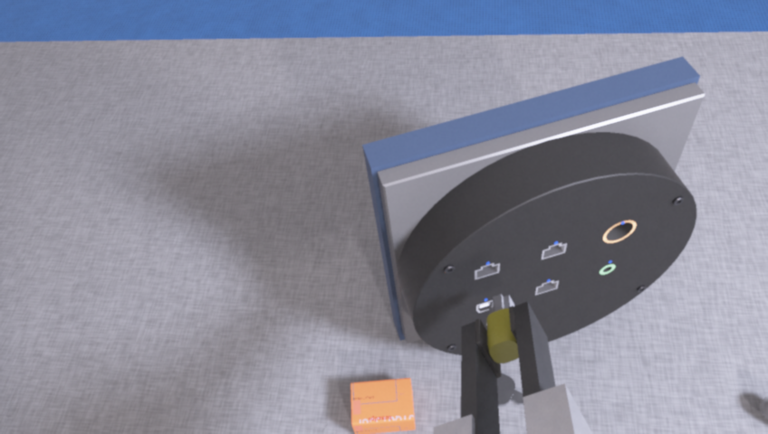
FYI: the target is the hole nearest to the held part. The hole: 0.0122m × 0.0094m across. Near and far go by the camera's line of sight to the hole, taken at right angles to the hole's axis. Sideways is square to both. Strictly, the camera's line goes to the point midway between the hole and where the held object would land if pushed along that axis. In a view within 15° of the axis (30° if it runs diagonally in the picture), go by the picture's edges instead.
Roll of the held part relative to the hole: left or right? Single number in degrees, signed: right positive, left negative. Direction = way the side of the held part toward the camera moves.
-22
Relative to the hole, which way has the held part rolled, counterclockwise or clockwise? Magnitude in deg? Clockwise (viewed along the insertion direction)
22° counterclockwise
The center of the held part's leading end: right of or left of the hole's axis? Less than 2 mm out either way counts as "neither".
neither
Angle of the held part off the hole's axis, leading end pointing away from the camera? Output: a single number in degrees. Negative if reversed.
31
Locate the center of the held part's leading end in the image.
(501, 303)
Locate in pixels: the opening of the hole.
(487, 271)
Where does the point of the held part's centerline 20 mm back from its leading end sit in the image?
(503, 325)
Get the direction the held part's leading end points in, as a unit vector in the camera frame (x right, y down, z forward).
[0.11, -0.45, 0.88]
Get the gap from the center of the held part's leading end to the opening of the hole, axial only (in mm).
20.4
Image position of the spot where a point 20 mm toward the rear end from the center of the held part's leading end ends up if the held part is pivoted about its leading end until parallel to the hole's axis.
(516, 335)
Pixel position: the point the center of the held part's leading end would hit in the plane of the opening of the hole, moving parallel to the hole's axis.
(487, 272)
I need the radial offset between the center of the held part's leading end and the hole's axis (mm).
0.7
